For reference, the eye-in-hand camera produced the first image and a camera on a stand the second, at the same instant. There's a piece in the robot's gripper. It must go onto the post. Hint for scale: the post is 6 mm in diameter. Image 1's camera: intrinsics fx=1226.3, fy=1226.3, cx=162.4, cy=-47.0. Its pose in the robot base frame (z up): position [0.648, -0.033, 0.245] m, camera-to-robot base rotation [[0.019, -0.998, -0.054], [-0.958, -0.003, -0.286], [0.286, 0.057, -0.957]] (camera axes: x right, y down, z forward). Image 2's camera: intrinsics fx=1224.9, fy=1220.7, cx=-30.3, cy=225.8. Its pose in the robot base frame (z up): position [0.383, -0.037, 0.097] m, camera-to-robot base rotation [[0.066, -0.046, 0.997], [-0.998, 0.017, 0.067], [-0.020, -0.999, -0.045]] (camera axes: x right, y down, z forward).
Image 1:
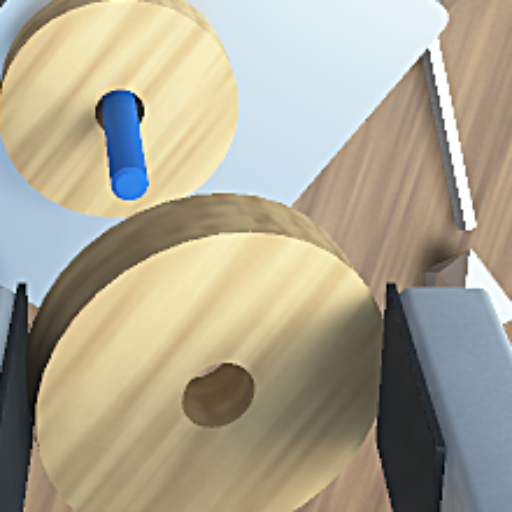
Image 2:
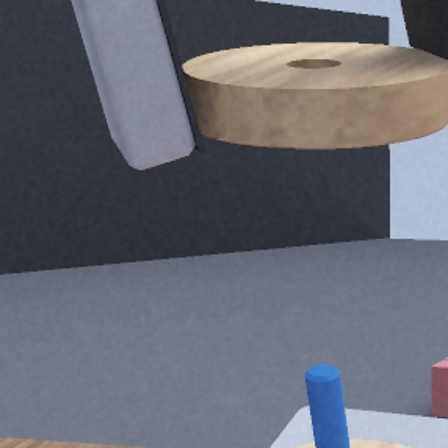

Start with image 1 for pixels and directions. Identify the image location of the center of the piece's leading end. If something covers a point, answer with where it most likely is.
(196, 347)
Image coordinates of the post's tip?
(130, 186)
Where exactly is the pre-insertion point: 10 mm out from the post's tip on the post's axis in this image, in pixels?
(134, 219)
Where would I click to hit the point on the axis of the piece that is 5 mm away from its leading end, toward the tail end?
(208, 372)
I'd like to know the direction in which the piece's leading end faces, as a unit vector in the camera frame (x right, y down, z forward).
[-0.25, -0.31, 0.92]
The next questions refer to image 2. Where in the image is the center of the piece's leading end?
(312, 118)
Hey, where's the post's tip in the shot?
(321, 370)
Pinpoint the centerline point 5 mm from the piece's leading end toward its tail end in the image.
(313, 89)
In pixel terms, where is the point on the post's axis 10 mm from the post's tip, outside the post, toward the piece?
(314, 319)
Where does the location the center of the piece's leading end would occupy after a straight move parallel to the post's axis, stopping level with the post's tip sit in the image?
(345, 358)
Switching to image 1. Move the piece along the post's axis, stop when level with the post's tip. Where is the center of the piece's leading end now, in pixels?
(162, 169)
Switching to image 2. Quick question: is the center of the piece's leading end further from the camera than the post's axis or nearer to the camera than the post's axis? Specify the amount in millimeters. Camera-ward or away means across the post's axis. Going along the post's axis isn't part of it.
3.8 mm further
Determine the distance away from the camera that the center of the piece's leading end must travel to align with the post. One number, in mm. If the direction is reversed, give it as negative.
-3.8
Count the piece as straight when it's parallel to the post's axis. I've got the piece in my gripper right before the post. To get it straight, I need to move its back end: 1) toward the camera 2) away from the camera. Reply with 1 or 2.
1
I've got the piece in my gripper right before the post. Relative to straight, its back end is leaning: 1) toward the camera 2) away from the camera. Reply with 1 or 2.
2
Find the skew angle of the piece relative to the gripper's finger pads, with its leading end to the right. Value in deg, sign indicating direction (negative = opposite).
-14
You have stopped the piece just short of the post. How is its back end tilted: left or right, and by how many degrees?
Right, 9°
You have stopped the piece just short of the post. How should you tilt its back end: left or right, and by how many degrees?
Left, 9°
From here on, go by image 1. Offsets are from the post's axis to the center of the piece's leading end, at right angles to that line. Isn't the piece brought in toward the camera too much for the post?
Yes
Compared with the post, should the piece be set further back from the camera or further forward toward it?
Further back
